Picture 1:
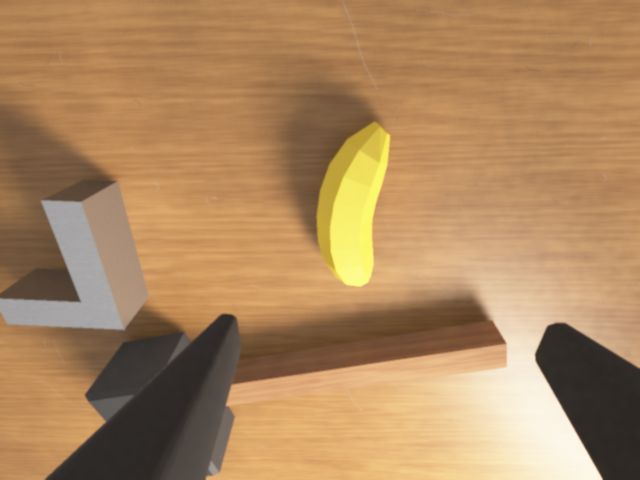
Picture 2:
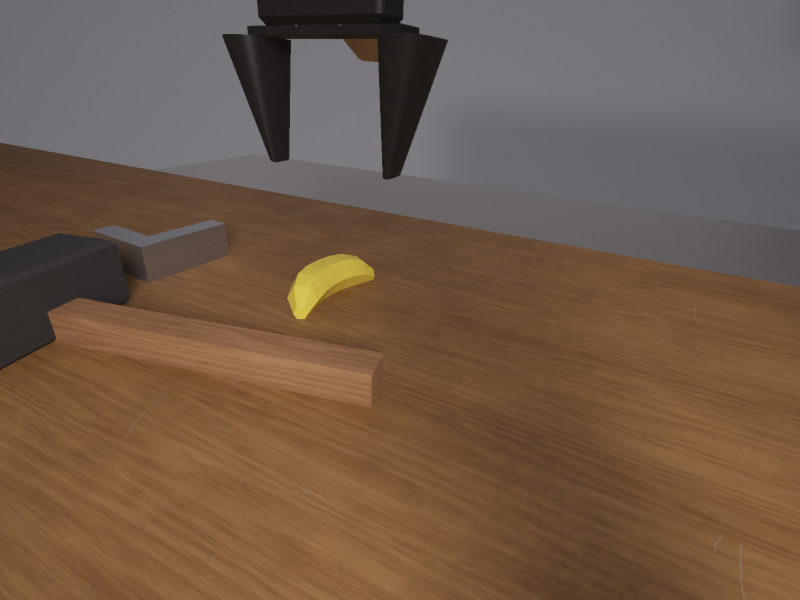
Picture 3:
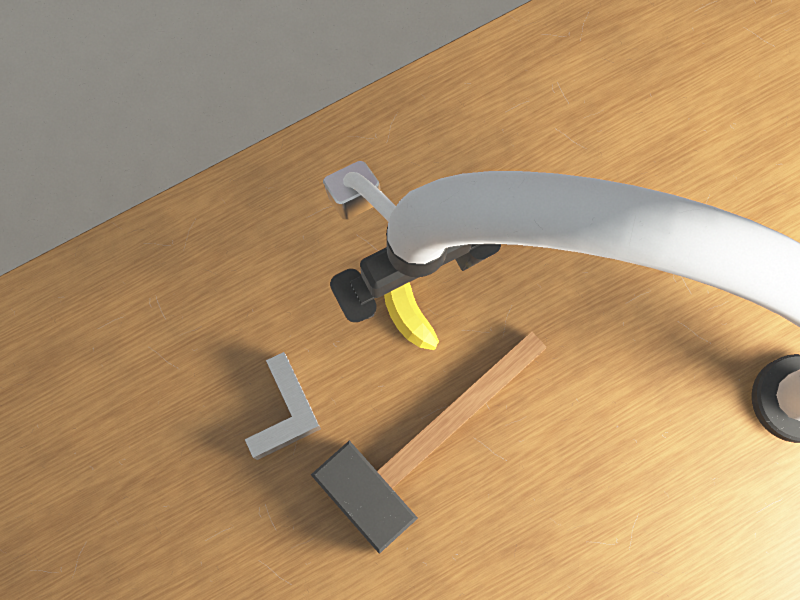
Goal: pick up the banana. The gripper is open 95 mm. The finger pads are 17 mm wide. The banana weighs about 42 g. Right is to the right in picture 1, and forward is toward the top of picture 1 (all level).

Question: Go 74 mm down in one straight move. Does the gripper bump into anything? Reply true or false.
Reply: false
